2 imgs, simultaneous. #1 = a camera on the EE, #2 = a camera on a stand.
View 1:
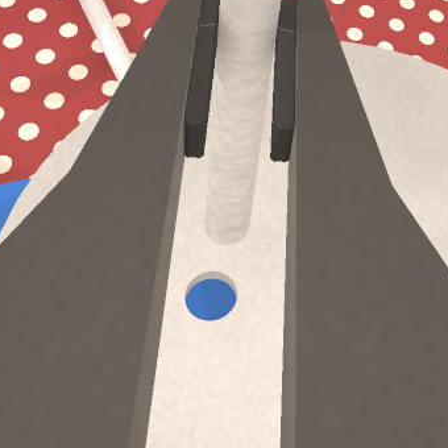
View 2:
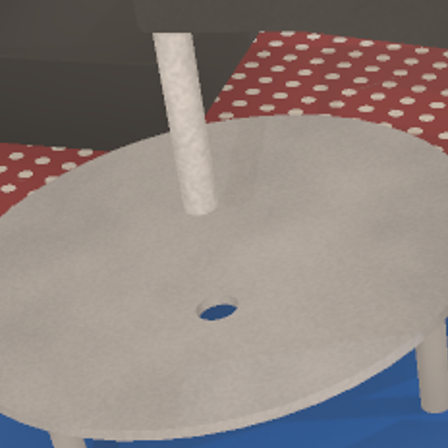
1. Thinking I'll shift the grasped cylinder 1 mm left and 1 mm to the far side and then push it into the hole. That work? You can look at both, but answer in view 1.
Not yet. Tilt the grasped cylinder's tail end 2° to the far side, pivoting on its tip. Then make that move, and push it straight in.
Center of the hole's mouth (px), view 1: x=211, y=295
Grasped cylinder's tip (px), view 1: x=227, y=224
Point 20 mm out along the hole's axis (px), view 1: x=215, y=208
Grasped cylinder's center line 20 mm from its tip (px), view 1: x=238, y=119
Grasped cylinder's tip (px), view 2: x=201, y=206
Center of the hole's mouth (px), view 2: x=217, y=307
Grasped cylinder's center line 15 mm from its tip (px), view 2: x=185, y=115
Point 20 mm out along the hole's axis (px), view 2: x=193, y=198
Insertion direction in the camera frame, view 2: [0.27, 0.72, 0.65]
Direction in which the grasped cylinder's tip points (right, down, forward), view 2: [0.23, 0.73, 0.64]
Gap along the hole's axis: 18 mm
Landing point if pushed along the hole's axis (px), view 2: x=221, y=301
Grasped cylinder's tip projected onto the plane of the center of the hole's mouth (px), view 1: x=222, y=300
